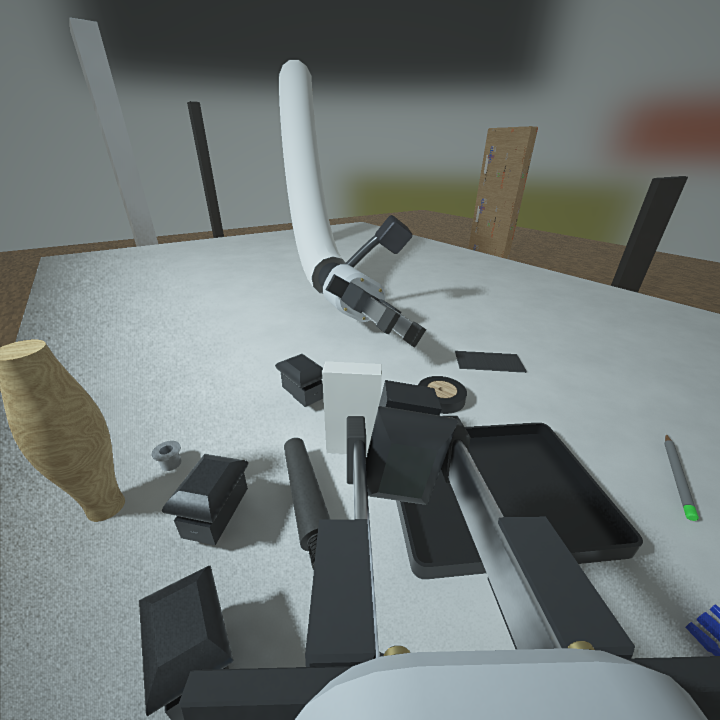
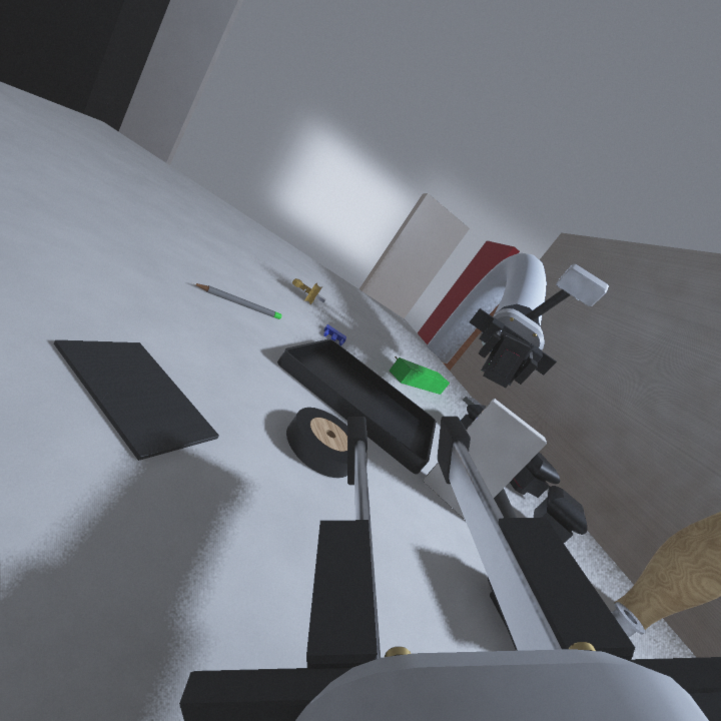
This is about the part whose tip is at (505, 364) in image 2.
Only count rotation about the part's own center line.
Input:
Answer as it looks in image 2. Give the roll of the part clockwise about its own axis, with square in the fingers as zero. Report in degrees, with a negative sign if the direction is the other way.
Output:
-10

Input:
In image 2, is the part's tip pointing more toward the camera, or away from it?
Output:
Toward
